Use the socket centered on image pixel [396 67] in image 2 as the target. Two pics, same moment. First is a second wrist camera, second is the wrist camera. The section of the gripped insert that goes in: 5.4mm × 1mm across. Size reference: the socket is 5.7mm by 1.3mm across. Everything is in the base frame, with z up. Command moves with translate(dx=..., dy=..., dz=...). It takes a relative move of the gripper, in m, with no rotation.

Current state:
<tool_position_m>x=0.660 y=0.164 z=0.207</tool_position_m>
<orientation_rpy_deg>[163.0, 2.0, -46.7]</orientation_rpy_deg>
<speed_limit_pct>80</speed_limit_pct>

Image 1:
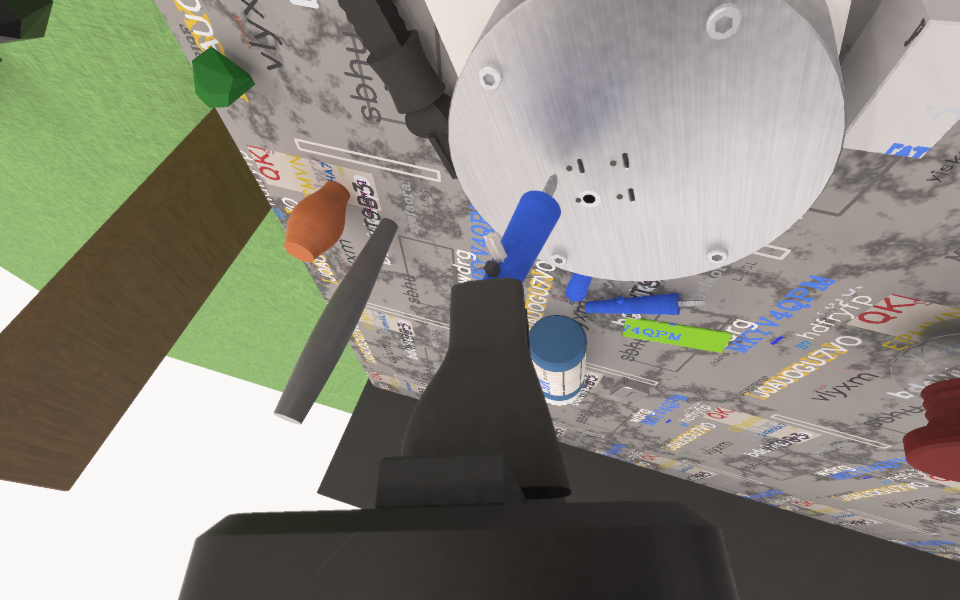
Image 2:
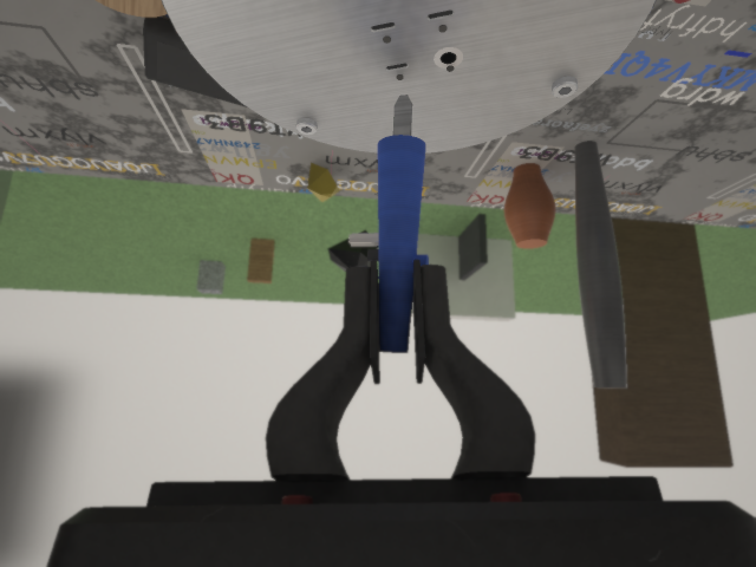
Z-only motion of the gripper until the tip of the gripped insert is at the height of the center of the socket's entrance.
translate(dx=0.000, dy=0.000, dz=-0.003)
